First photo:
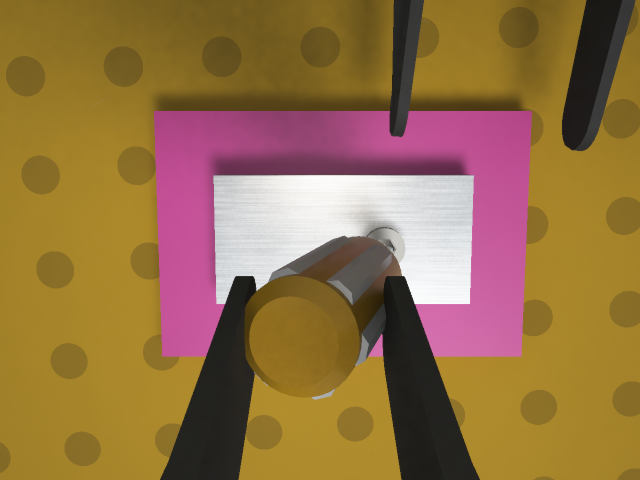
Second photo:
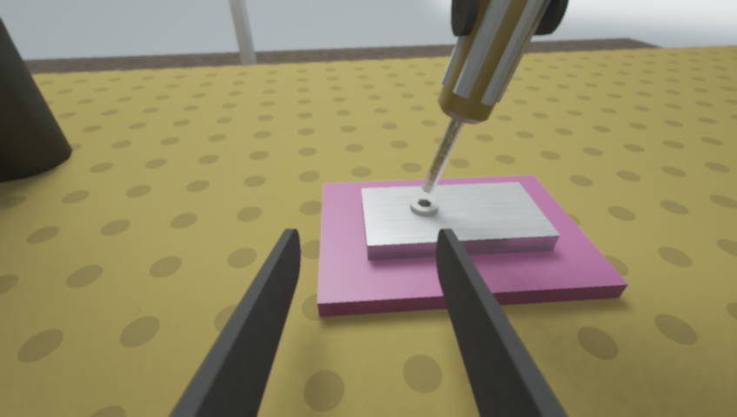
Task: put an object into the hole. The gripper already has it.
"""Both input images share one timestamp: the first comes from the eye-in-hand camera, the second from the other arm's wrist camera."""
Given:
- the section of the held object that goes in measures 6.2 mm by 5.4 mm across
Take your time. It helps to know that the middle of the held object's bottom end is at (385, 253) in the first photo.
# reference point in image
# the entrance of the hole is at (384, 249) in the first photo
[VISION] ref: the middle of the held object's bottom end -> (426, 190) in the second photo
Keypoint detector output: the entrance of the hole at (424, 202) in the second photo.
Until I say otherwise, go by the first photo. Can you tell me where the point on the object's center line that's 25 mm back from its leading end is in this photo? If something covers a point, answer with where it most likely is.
(371, 267)
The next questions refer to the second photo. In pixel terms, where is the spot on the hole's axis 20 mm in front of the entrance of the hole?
(429, 167)
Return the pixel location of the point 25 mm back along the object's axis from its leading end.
(447, 144)
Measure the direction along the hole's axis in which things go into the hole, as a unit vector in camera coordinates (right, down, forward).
[0.00, 0.80, 0.61]
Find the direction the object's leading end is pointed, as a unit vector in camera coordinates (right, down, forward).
[-0.27, 0.79, 0.56]
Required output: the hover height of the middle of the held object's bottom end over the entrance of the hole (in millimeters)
7.0
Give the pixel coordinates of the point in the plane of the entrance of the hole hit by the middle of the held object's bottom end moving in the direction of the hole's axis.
(425, 202)
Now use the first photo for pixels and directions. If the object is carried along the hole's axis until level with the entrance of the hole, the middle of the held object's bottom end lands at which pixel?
(383, 250)
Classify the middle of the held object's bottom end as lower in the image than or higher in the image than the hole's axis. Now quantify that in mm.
0.5 mm lower
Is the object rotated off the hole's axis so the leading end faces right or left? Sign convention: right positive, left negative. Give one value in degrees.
15
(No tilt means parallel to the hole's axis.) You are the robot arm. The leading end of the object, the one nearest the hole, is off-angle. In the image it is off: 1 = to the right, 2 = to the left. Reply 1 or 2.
1
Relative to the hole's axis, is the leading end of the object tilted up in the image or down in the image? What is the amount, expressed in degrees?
1 degree up
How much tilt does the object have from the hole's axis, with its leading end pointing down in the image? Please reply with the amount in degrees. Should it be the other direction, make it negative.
-1
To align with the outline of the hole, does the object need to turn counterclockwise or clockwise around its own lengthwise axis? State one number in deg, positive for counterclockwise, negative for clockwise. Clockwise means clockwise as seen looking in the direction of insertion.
19
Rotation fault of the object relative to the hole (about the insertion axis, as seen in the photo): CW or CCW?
CW
